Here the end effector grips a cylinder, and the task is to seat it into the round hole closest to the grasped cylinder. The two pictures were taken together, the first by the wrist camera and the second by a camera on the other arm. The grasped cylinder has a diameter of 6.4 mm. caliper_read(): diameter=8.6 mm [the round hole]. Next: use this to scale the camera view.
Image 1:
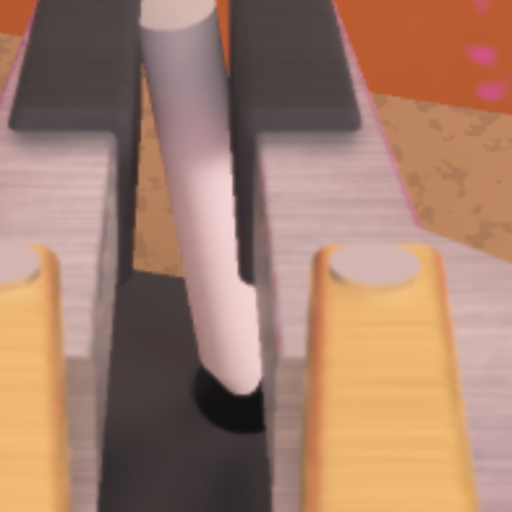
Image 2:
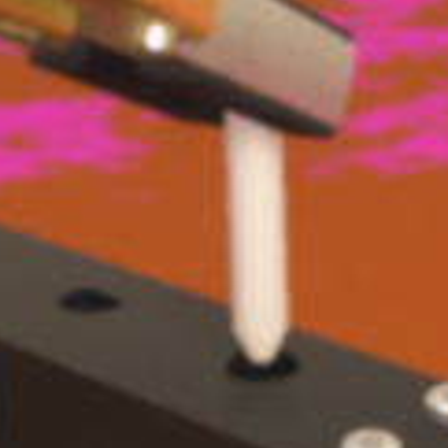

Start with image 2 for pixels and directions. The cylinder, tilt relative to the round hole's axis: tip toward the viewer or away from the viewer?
toward

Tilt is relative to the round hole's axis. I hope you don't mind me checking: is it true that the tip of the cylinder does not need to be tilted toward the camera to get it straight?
Yes
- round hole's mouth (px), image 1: (242, 386)
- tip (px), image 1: (242, 384)
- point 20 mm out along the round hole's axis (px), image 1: (260, 253)
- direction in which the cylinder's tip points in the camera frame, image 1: [0.15, 0.87, 0.46]
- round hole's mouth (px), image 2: (262, 364)
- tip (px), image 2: (261, 360)
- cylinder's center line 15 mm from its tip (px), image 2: (256, 232)
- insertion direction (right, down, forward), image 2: [0.01, 0.91, 0.42]
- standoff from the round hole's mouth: 0.6 mm
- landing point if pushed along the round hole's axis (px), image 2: (261, 364)
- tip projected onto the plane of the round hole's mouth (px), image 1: (242, 388)
